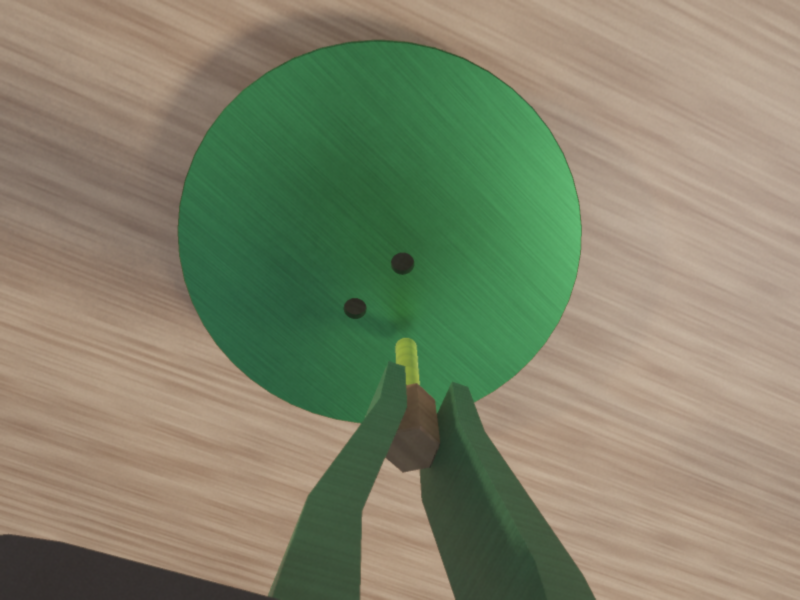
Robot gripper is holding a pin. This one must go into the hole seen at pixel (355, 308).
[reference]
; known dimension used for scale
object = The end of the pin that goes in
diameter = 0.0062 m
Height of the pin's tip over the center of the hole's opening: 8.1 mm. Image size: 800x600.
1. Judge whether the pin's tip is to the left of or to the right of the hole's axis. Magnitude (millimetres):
right, 15.6 mm

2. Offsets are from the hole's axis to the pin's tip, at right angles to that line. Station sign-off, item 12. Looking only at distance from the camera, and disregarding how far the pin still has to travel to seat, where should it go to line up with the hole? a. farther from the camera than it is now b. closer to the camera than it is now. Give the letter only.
b

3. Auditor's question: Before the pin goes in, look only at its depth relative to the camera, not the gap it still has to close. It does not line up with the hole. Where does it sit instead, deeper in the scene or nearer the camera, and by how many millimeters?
Deeper in the scene, 8.7 mm

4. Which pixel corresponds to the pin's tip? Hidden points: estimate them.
x=406, y=347

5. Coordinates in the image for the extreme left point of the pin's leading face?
x=395, y=347

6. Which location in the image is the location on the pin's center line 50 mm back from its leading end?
x=411, y=444

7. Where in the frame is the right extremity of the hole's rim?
x=366, y=308

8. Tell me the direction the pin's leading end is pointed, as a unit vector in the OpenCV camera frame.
[-0.01, -0.40, 0.92]

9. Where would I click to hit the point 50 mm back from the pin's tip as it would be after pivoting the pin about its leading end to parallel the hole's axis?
x=411, y=444

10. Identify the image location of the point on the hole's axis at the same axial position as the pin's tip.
x=354, y=319

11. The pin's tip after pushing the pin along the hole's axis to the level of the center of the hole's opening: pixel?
x=405, y=335
